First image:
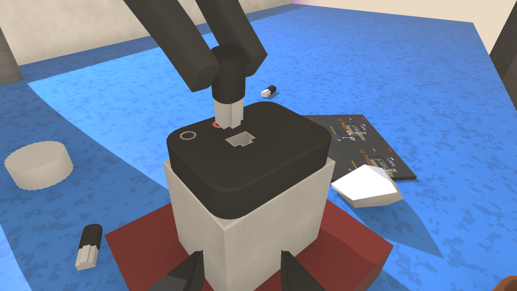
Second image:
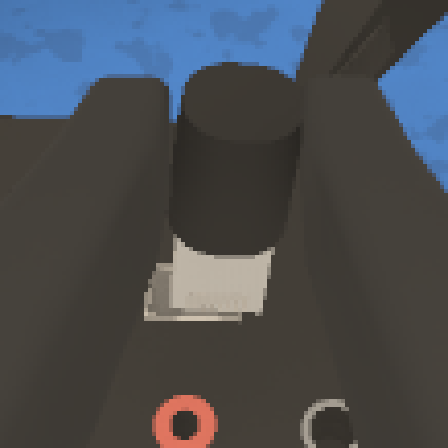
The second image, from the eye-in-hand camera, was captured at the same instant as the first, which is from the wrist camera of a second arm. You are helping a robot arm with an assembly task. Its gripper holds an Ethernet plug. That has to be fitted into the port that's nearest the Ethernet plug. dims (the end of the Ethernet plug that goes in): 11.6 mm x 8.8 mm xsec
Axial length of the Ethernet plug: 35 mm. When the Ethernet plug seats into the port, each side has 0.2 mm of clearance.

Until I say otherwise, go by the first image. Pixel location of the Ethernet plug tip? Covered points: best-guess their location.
(229, 121)
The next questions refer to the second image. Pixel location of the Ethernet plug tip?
(215, 290)
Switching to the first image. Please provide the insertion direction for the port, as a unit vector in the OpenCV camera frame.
[-0.03, 0.83, 0.56]
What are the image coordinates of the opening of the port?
(240, 138)
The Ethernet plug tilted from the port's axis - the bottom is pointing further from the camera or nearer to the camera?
Further
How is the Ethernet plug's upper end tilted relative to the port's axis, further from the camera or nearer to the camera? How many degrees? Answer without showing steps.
Nearer, 11°
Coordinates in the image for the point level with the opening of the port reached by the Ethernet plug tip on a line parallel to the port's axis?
(229, 137)
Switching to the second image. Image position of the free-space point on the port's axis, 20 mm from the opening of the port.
(187, 219)
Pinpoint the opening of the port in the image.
(194, 292)
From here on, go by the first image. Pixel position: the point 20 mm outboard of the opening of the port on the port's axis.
(240, 101)
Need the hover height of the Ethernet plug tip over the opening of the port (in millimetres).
9.3 mm
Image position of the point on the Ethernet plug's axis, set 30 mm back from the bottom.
(228, 64)
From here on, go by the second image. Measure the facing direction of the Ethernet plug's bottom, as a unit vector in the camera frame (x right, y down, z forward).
[-0.11, 0.74, 0.66]
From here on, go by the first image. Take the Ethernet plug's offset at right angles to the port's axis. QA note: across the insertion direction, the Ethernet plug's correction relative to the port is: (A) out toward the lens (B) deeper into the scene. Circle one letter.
A
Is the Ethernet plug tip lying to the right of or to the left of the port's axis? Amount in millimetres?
Left, 5.2 mm
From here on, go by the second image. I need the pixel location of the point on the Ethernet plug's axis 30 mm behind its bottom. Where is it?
(238, 133)
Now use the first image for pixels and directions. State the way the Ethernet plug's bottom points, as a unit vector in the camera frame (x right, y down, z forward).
[-0.06, 0.70, 0.71]
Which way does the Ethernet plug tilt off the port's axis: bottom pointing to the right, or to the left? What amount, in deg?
Left, 1°
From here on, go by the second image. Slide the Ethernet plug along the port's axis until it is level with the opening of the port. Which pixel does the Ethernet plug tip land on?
(217, 322)
